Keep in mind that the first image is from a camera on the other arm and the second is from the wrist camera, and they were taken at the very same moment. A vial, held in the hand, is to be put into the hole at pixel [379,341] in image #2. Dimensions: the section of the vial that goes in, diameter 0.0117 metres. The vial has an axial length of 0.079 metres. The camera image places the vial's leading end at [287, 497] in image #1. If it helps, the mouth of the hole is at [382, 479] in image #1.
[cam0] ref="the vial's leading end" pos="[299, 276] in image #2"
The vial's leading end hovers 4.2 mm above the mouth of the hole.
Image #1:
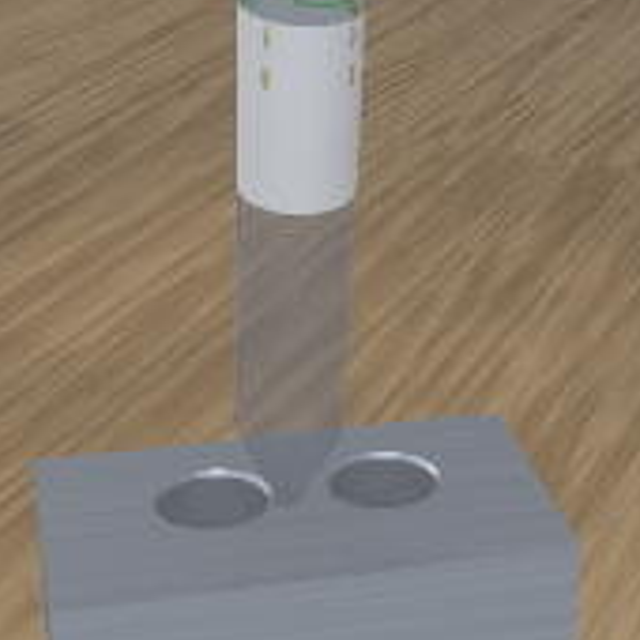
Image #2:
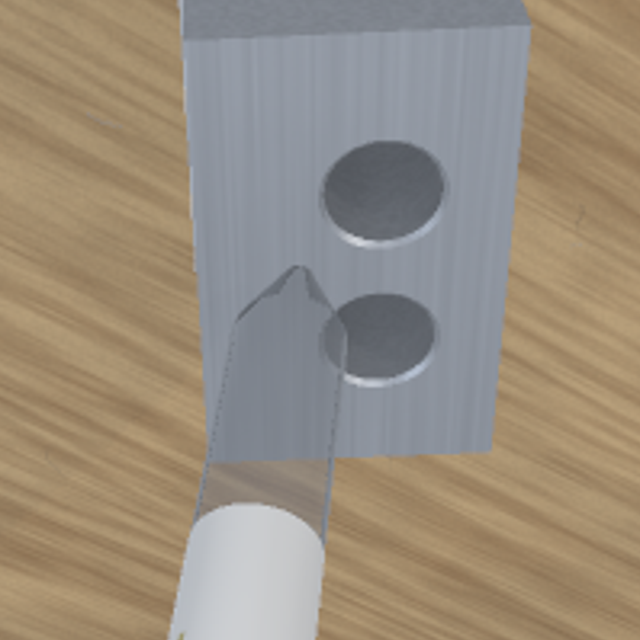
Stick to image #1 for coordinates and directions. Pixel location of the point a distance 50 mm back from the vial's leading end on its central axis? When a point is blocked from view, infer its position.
[299, 83]

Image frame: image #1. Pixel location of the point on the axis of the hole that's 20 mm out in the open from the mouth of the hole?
[383, 323]

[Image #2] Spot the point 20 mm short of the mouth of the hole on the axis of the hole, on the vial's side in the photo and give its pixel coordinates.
[398, 464]

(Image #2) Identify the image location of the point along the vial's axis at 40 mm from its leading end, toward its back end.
[254, 560]

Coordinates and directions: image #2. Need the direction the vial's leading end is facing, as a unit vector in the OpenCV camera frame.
[0.15, -0.62, 0.77]

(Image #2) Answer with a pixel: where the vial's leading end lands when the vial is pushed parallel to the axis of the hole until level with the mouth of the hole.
[297, 252]

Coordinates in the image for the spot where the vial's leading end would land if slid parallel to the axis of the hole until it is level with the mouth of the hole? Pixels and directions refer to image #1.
[287, 531]

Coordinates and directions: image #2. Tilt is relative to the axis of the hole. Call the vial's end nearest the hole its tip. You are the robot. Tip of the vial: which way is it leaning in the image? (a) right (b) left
a

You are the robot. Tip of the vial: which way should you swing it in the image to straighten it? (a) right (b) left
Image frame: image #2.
b

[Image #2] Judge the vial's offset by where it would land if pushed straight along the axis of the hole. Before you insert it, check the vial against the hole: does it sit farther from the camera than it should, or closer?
Closer

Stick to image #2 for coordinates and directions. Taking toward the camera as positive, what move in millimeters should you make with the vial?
-13.7 mm
